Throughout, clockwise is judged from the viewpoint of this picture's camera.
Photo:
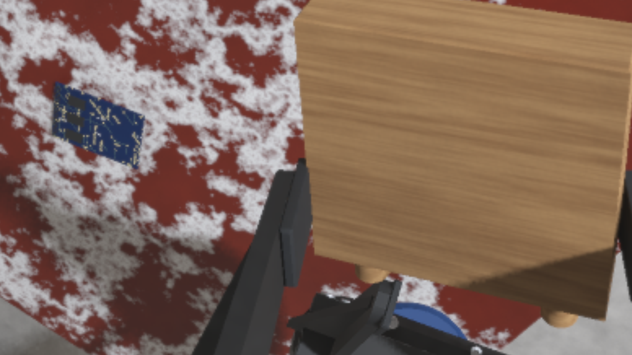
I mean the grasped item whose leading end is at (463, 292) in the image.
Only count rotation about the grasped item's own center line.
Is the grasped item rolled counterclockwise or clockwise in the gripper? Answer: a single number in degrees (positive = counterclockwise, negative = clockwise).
-14

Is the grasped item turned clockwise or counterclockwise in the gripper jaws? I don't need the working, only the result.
Clockwise
